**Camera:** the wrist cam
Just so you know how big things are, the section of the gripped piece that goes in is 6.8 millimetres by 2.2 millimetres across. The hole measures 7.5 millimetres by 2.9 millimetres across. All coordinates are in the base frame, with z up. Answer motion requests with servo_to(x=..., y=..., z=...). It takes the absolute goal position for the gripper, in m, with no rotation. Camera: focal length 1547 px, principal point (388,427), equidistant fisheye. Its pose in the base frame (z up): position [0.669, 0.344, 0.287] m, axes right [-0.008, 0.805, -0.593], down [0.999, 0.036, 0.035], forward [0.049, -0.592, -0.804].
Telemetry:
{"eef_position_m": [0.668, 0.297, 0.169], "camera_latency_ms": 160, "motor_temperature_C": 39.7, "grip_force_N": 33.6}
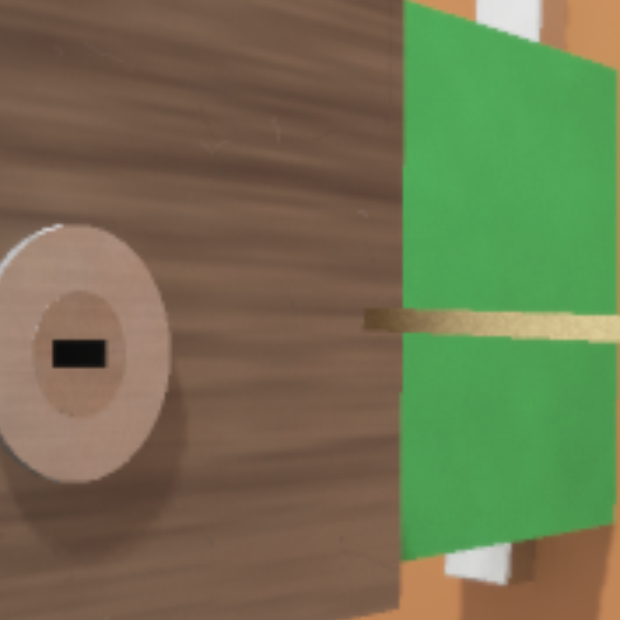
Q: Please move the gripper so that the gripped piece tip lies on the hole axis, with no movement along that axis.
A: servo_to(x=0.671, y=0.297, z=0.181)

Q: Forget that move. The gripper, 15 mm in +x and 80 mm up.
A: servo_to(x=0.683, y=0.297, z=0.249)
